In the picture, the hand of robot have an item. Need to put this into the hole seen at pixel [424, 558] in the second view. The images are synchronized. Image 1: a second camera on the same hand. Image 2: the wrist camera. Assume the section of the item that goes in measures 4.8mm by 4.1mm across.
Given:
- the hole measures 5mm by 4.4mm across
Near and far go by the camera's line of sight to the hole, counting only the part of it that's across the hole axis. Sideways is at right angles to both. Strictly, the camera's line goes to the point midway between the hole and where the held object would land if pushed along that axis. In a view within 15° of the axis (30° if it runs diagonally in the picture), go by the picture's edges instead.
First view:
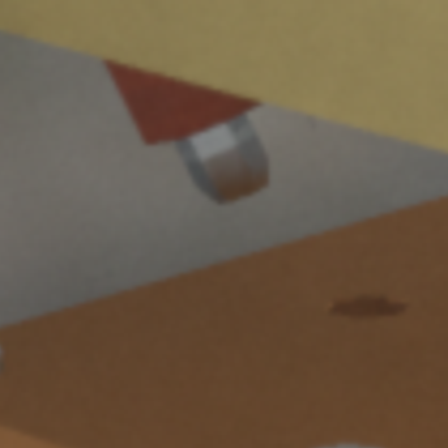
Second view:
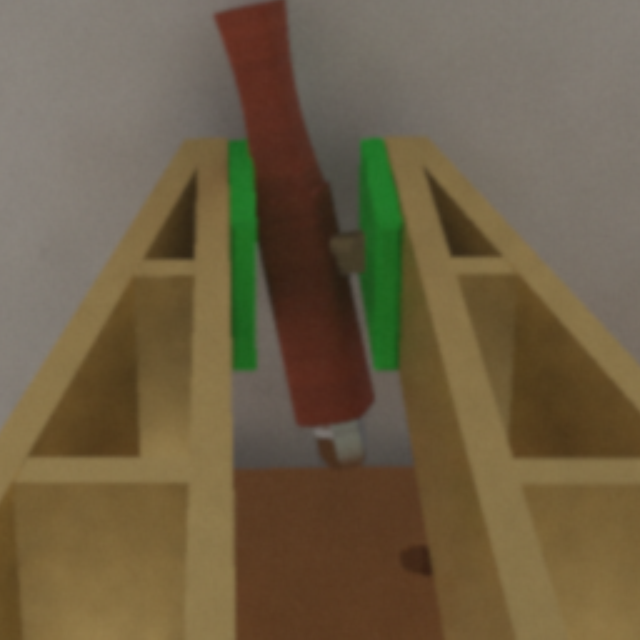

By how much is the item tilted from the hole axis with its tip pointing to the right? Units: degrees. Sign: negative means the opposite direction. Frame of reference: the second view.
12
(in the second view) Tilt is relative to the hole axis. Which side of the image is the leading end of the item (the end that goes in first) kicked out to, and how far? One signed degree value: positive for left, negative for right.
-12°
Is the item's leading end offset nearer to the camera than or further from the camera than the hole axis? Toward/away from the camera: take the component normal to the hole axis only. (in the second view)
Further
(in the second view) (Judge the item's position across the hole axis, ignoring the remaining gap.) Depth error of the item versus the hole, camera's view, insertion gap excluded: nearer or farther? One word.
farther
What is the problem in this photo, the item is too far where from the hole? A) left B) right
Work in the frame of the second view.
A
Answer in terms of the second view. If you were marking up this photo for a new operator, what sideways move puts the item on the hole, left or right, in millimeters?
Right, 7 mm
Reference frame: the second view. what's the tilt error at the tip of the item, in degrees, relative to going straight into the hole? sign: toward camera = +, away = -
+16°
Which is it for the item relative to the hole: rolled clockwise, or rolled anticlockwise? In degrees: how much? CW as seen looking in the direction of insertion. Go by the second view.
Clockwise, 16°
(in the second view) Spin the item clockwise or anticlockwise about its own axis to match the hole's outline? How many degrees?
Anticlockwise, 16°
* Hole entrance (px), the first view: [367, 306]
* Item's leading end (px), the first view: [243, 194]
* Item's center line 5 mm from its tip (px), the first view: [207, 123]
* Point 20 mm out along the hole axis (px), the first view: [333, 3]
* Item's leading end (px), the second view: [347, 464]
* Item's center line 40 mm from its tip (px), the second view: [257, 41]
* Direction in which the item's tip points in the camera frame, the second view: [0.21, 0.98, 0.03]
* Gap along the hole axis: 9 mm
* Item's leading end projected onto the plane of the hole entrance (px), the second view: [348, 542]
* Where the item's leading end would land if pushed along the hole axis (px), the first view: [258, 324]
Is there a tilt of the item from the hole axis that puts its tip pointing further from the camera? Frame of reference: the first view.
No
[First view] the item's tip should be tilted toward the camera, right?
no
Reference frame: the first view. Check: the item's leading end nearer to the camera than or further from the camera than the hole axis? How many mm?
Nearer, 3 mm
